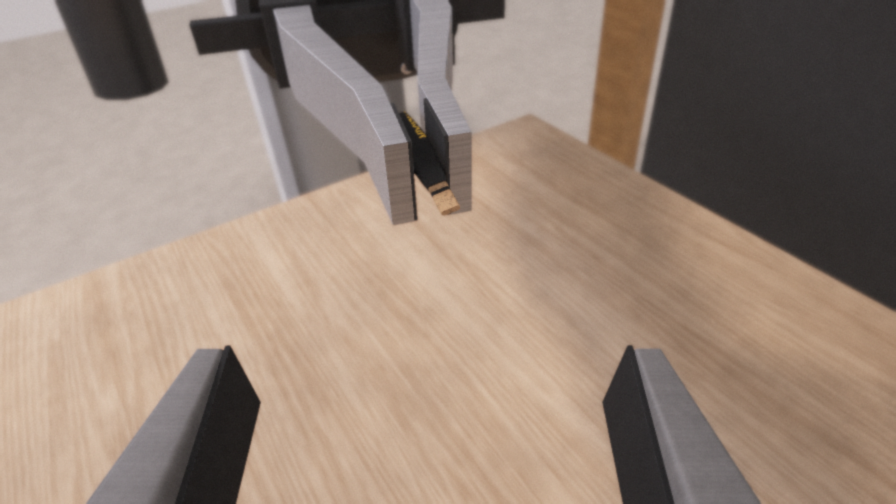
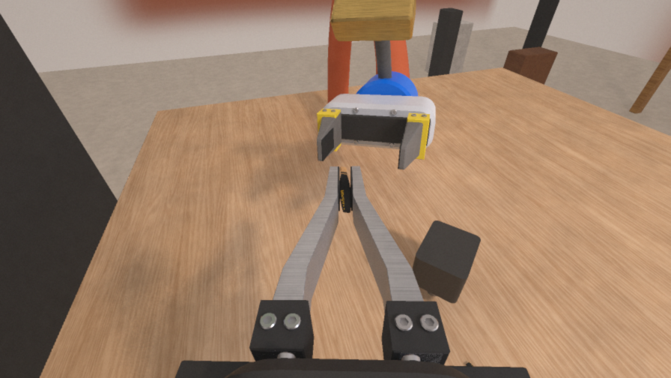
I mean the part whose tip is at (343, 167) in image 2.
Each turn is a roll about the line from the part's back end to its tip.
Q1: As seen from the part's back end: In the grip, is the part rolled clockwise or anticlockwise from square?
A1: clockwise
